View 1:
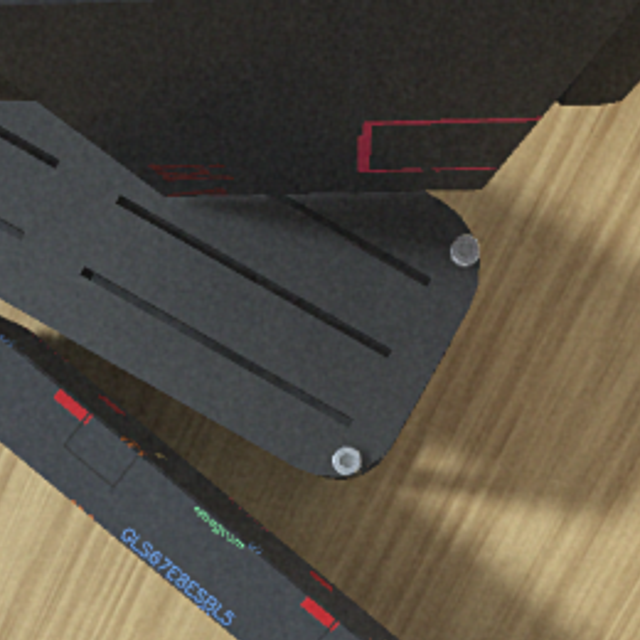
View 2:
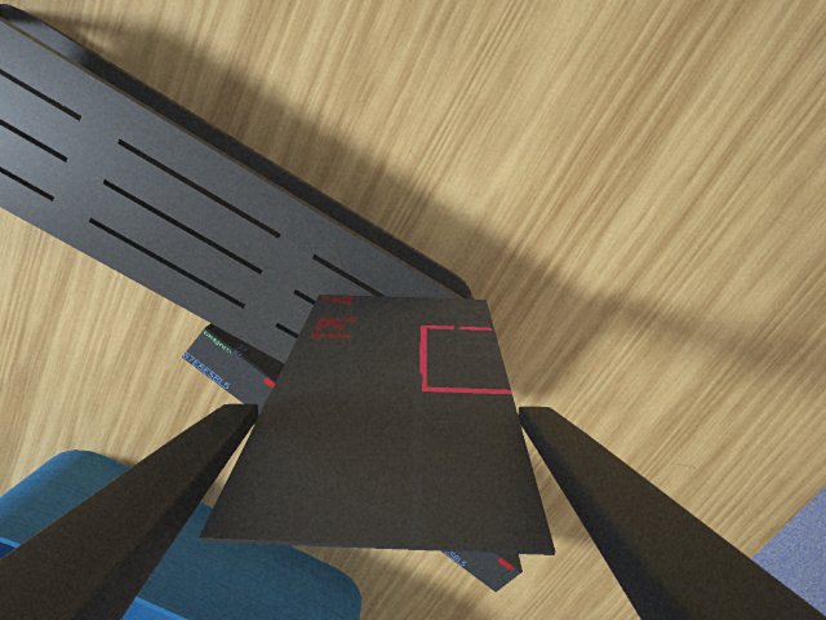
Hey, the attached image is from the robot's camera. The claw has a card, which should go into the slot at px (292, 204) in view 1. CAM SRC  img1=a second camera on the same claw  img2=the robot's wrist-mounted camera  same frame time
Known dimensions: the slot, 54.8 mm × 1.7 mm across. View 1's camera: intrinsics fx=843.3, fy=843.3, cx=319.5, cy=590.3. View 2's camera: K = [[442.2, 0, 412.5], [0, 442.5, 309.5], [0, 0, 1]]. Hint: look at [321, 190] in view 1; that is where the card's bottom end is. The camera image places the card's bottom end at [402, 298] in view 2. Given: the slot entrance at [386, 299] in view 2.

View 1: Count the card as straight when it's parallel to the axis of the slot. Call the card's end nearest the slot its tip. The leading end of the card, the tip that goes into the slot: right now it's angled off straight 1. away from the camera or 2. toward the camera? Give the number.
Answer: 1

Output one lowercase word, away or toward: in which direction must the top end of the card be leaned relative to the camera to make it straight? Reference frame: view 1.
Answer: away

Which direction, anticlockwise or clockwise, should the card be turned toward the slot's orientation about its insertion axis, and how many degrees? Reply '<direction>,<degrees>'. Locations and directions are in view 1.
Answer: clockwise,30

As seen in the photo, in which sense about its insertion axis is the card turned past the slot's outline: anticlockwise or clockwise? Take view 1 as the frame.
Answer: anticlockwise

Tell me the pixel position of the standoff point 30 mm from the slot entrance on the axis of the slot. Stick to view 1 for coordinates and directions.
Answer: [271, 130]

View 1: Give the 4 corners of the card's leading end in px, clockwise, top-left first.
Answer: [172, 191], [473, 184], [473, 190], [172, 197]

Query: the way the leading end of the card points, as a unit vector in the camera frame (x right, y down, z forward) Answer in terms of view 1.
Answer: [0.04, -0.28, 0.96]

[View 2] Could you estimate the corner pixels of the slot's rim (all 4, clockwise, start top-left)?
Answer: [316, 254], [456, 337], [453, 342], [313, 259]

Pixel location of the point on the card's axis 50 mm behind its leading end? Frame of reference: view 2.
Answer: [392, 396]

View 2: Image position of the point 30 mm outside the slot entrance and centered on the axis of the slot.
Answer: [376, 331]

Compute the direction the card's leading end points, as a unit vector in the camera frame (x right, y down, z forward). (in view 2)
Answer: [0.03, -0.46, 0.89]

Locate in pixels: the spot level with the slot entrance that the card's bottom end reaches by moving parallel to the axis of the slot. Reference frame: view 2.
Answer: [402, 296]

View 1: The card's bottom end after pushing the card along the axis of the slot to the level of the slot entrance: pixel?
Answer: [322, 195]

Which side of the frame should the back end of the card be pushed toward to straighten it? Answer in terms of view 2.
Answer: Left

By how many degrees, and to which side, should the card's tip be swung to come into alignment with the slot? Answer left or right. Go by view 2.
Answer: 3 degrees, right

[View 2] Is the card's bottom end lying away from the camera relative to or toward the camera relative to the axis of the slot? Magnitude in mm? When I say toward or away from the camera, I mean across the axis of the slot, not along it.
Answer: toward, 3 mm

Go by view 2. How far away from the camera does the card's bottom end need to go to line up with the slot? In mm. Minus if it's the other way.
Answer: 3

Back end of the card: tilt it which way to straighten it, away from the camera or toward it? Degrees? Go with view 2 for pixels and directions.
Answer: Toward the camera, 9°

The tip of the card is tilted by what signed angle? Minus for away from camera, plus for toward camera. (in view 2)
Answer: +9°
